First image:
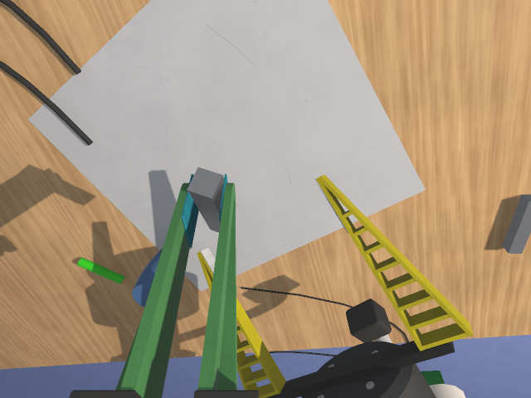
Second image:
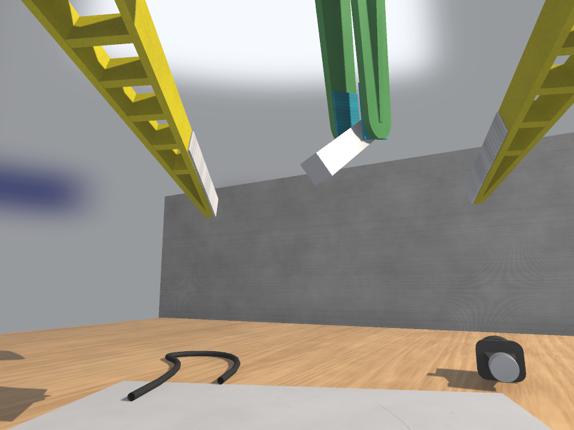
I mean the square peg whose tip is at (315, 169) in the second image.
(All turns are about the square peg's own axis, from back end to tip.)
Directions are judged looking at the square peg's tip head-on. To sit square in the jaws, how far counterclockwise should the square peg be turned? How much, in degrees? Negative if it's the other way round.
-20
